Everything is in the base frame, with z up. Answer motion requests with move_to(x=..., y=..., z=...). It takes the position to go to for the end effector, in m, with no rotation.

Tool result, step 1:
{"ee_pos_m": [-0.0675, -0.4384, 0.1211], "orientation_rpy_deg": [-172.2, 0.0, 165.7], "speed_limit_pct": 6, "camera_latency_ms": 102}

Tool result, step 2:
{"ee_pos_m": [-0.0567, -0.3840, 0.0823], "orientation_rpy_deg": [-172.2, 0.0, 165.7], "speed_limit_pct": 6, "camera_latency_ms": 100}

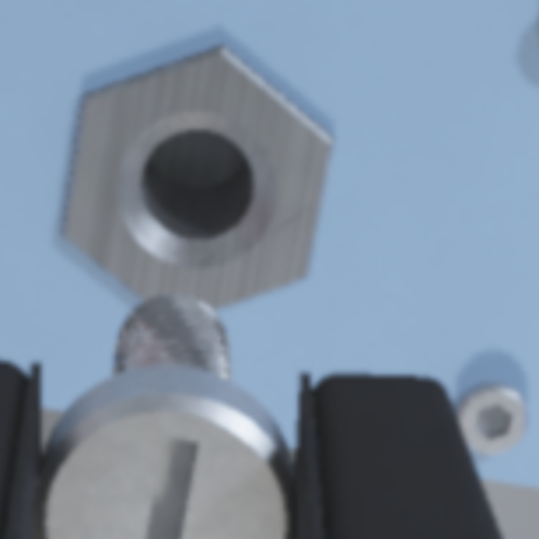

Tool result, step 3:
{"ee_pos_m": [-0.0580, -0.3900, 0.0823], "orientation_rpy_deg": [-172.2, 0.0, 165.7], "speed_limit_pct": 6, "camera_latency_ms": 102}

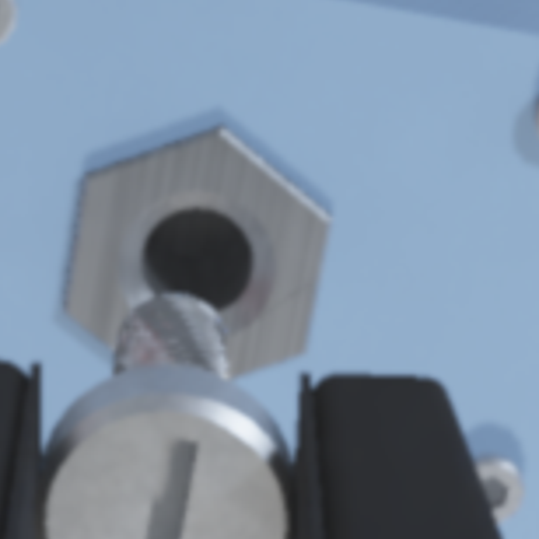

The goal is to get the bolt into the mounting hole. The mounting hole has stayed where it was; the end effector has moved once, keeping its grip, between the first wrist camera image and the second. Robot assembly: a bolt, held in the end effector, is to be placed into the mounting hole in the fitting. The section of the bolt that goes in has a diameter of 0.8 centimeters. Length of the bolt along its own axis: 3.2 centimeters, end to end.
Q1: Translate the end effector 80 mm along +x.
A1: move_to(x=0.0220, y=-0.3900, z=0.0823)
